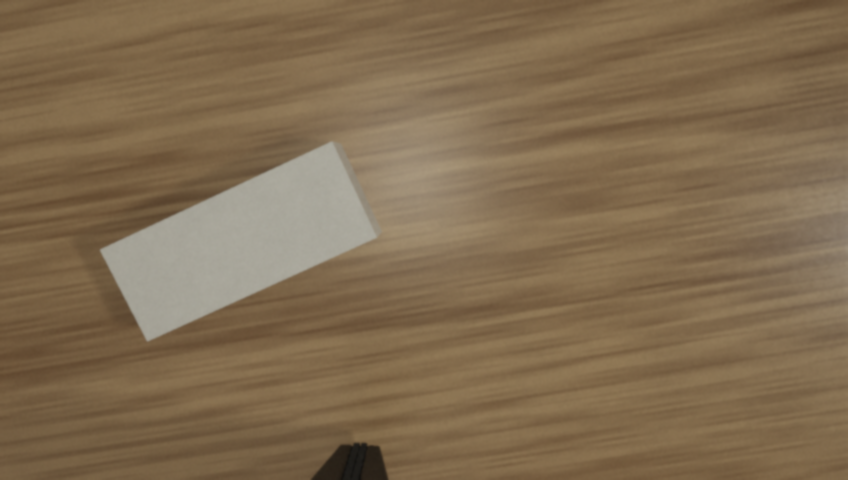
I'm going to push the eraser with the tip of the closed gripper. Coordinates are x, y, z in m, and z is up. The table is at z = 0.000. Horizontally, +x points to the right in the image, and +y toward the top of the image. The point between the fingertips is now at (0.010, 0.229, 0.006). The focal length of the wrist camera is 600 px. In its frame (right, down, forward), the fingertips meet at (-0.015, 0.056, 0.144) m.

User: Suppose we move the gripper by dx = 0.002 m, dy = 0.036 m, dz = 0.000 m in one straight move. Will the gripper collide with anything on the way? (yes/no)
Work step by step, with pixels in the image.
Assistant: Path of the gripper's tip: (360, 472) to (369, 325)
Height above the table: 0.006 m to 0.006 m
Nothing is in the way.
Answer: no
